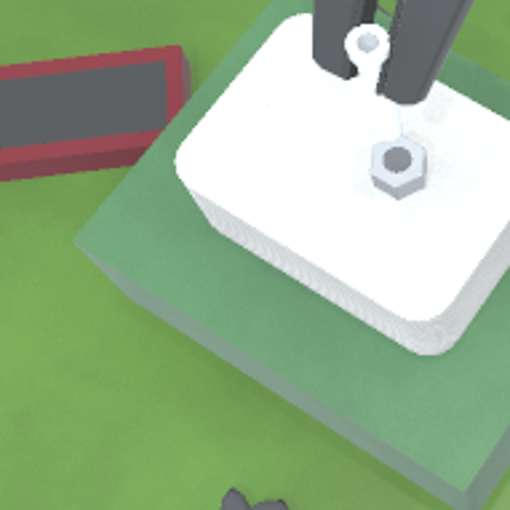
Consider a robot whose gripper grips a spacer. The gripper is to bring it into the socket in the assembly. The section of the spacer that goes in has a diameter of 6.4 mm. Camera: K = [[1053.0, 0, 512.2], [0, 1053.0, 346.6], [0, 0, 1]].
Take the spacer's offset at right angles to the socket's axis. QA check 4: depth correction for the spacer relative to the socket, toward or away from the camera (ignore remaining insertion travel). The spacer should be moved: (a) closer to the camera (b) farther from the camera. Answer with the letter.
b
